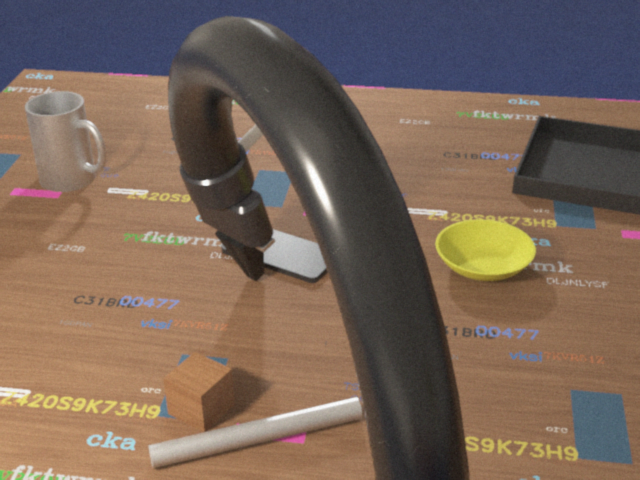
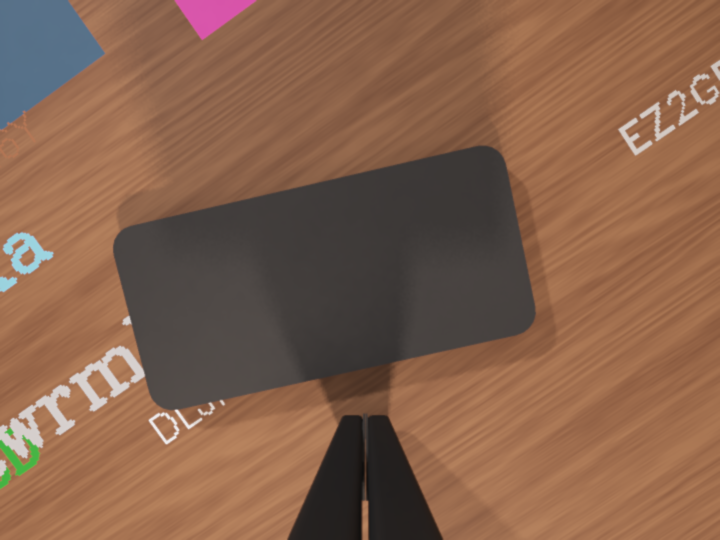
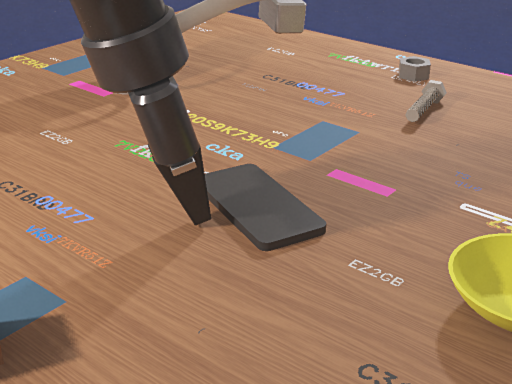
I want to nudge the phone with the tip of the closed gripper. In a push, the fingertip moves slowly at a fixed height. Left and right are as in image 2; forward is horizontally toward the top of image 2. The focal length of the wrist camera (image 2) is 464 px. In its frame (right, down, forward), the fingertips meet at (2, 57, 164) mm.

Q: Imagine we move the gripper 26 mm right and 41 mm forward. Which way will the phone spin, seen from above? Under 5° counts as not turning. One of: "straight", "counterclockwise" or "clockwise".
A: counterclockwise
